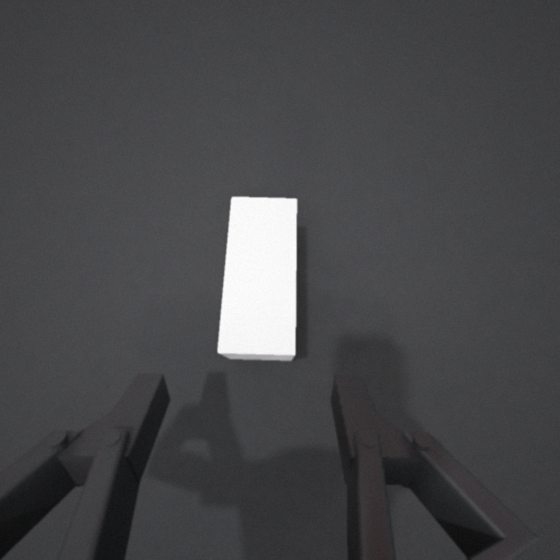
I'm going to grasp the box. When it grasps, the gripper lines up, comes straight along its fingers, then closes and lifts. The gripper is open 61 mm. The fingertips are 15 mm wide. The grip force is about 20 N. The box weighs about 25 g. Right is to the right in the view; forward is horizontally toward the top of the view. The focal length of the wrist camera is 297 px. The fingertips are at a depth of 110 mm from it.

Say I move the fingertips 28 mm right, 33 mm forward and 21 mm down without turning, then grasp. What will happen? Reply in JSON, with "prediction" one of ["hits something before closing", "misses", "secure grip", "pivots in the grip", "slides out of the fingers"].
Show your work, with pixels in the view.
Open fingertips: [250, 311] and [379, 312]
Their height above the table: 32 mm
Way in: a finger hits the box at [229, 345].
Answer: {"prediction": "hits something before closing"}

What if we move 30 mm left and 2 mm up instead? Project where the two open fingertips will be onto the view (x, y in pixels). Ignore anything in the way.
[82, 387] and [251, 388]

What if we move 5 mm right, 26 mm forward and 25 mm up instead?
[166, 303] and [358, 304]

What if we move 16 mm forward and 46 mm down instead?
[201, 353] and [315, 354]

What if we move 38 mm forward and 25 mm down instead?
[194, 304] and [319, 305]

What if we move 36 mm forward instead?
[178, 293] and [327, 294]
